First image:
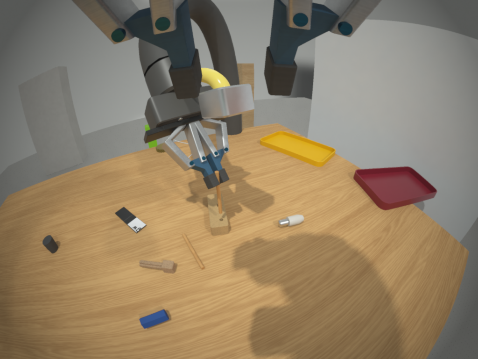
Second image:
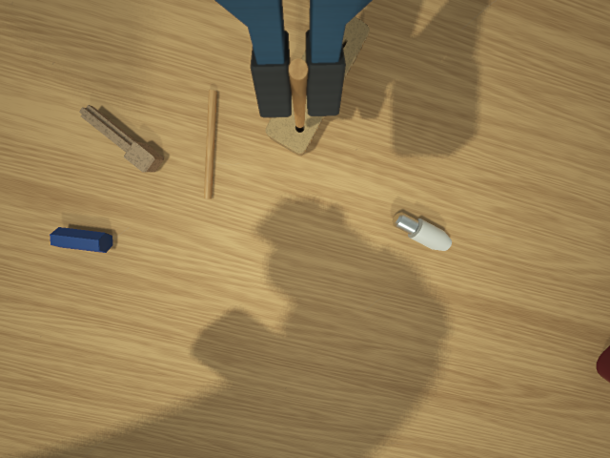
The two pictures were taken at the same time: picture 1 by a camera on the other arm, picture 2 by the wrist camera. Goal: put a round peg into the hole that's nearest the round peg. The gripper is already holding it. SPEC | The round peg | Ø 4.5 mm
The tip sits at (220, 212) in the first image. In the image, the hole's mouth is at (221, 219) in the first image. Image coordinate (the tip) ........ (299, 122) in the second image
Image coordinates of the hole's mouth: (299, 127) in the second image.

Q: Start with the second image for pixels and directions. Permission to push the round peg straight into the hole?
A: Yes. It's lined up and straight, so push it straight in.
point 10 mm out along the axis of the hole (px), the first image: (220, 214)
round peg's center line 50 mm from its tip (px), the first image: (217, 179)
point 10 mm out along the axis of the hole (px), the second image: (299, 123)
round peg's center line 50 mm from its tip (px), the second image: (298, 85)
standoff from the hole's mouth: 1.29 cm
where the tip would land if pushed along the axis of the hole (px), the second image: (300, 127)
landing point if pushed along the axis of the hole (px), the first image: (221, 219)
